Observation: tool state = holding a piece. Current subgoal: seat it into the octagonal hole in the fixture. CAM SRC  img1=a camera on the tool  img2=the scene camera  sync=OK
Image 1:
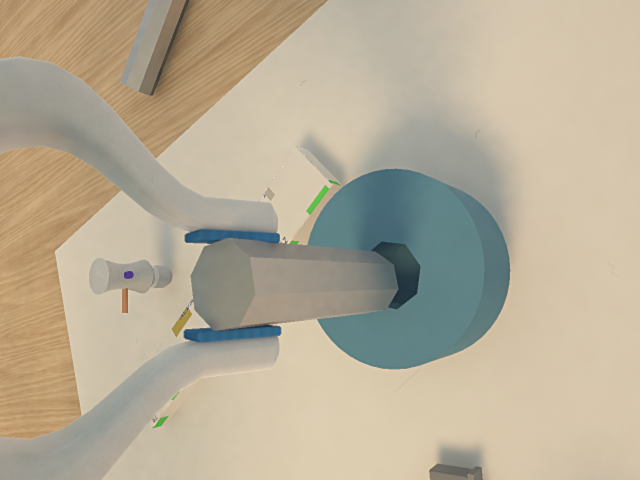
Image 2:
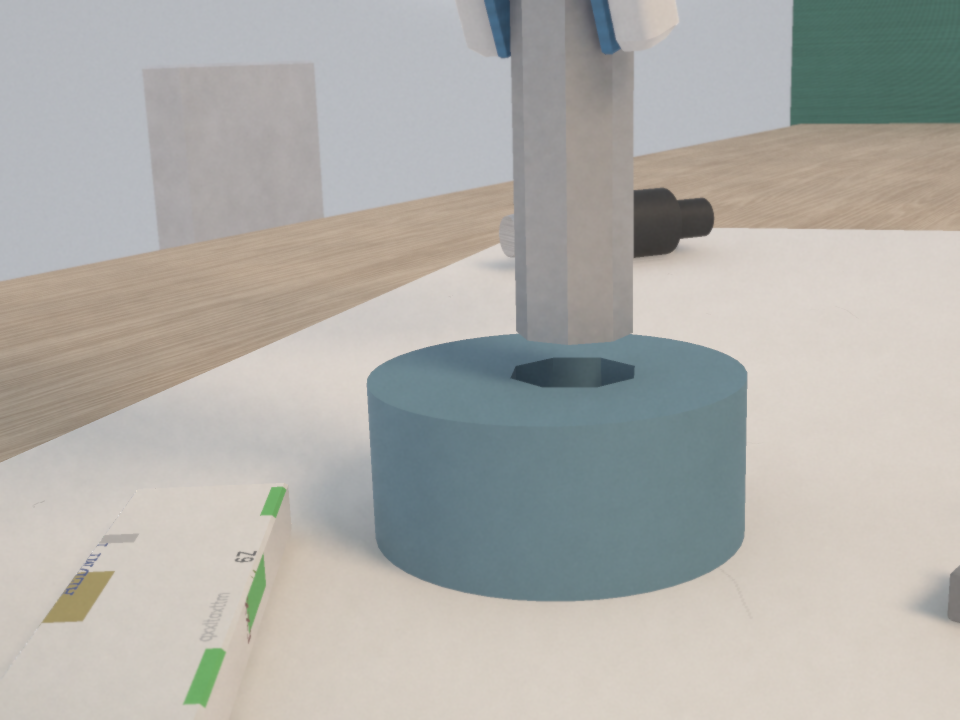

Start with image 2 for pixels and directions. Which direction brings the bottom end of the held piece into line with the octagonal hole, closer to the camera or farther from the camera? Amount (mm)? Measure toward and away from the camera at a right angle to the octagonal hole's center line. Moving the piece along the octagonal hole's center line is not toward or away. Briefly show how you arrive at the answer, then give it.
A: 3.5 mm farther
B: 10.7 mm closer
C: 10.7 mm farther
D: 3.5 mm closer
Image 2: leading end at [574, 332], octagonal hole at [573, 371]
Image 1: leading end at [370, 282], octagonal hole at [389, 274]
Let g be the gap along the axis, d the offset away from image 2's camera, and s the offset to the right in image 2
s ≈ 0.3 mm
In image 2 it looks 6.6 mm out along the axis: 0.97 g + 0.25 d = 6.6
In image 1 it looks 5.7 mm out along the axis: 0.46 g - 0.67 d - 0.58 s = 5.7
Solving: g = 7.7 mm, d = -3.5 mm
So: A
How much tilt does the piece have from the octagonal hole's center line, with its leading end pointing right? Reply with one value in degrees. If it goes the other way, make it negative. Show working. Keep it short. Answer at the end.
Leading end at [574, 332]
50 mm back along its center line: [571, 20]
If it were straight, that would be at [568, 20]
The difference has a component of 2.6 px right
At about 6.4 px/mm, that's 2.6 / 6.4 = 0.4 mm
Its tail end leans asin(0.4 / 50) = 0° that way
So: 0
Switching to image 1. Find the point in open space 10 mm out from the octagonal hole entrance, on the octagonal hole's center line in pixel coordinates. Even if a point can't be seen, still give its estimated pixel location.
[373, 274]
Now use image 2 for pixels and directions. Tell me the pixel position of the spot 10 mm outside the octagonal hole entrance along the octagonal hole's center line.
[572, 314]
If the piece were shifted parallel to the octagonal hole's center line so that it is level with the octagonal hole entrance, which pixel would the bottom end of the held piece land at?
[574, 377]
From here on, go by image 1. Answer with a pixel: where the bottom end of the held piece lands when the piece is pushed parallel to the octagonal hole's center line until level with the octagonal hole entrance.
[382, 282]
